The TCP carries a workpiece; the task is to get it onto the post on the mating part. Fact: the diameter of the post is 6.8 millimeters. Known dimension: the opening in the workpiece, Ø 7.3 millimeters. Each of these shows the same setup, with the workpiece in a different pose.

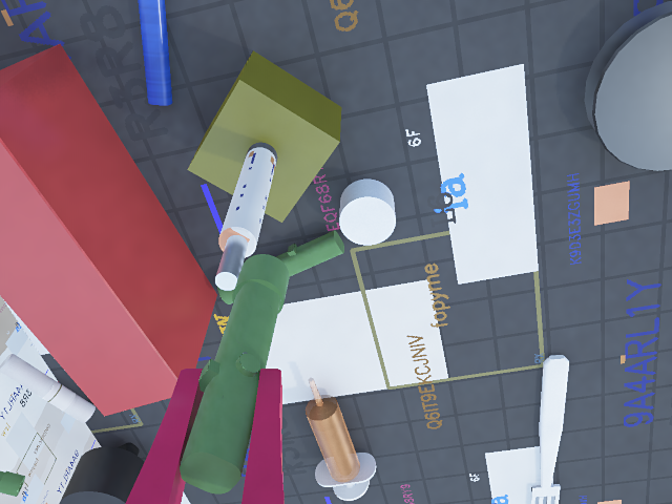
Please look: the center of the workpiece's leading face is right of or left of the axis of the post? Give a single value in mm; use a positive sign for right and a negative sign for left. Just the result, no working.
10.4

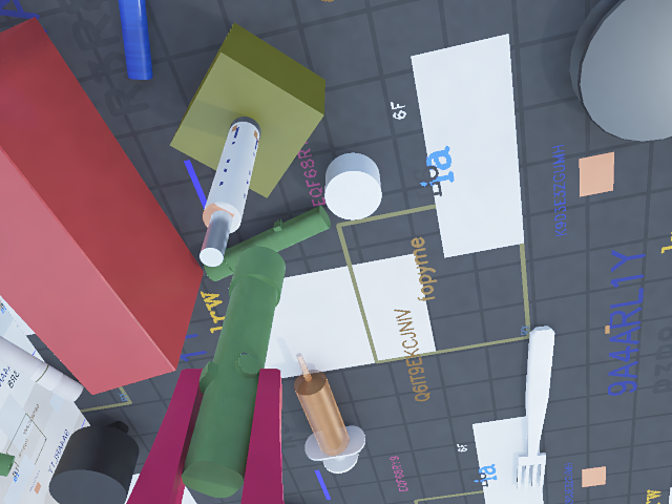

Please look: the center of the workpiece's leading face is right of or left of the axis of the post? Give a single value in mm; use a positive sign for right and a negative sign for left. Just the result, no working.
14.4
